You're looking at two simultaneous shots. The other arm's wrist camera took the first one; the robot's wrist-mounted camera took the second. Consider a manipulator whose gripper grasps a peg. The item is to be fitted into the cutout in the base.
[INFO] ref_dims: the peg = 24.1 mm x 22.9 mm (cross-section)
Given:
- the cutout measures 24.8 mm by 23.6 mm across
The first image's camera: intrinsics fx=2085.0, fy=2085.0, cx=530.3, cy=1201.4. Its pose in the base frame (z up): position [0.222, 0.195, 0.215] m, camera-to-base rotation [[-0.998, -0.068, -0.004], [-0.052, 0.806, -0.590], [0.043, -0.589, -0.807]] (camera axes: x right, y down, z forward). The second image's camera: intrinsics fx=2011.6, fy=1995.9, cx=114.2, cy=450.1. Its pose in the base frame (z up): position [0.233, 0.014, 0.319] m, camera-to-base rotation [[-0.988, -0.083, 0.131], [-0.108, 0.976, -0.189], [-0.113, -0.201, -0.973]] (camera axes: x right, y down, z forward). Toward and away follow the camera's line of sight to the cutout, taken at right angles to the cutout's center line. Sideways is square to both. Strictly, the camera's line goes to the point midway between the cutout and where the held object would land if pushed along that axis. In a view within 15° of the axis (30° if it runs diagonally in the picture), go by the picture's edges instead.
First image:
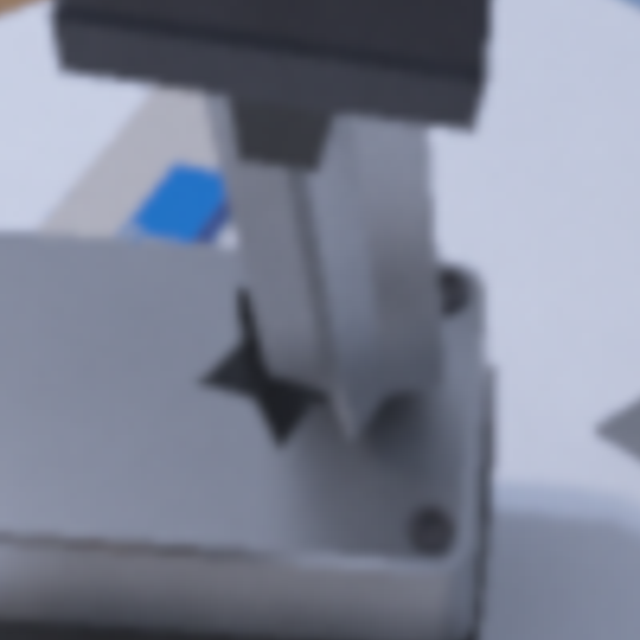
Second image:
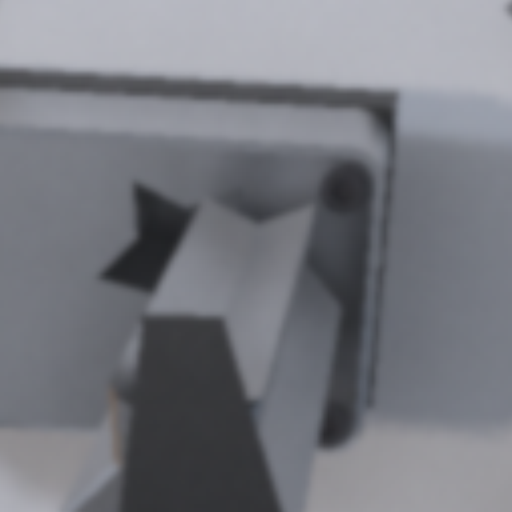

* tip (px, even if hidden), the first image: (360, 354)
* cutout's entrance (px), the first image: (286, 361)
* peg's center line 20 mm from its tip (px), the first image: (348, 277)
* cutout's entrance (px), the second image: (183, 257)
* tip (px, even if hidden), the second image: (255, 272)
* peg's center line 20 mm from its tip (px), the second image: (242, 311)
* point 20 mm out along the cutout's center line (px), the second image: (165, 293)
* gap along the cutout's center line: 0.4 cm
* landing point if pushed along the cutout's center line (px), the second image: (258, 264)
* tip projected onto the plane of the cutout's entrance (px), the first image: (362, 369)

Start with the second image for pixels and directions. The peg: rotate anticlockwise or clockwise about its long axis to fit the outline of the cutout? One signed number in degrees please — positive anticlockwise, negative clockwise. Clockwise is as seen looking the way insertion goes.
0

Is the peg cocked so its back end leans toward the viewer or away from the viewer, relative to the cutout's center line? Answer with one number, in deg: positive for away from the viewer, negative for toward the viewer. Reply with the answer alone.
0
